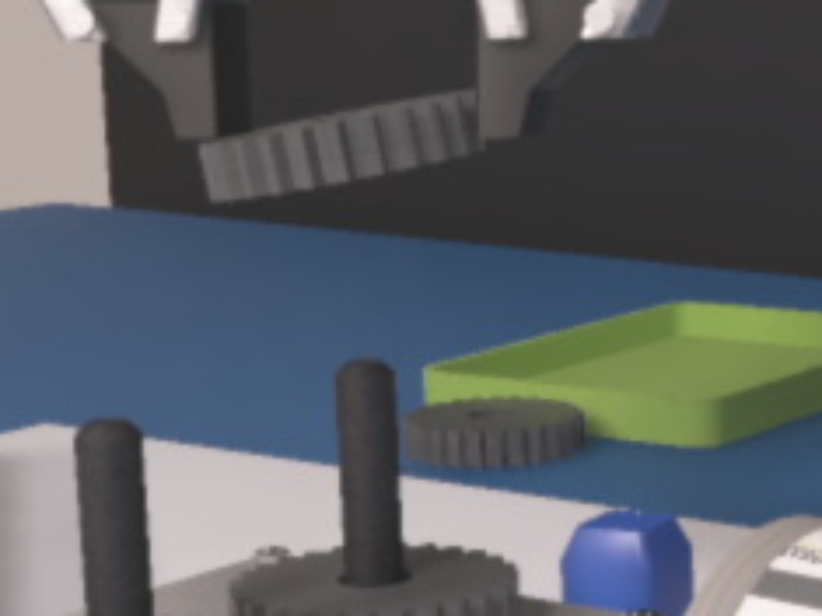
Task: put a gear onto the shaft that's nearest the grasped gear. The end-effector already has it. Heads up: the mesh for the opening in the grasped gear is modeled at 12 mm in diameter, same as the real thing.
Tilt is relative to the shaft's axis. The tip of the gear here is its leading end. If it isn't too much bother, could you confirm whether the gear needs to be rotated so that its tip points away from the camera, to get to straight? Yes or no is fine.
Yes
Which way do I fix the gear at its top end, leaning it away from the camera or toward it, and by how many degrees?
Toward the camera, 3°
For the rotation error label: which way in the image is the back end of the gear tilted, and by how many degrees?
Left, 9°
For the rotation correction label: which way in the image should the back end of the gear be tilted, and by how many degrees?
Right, 9°
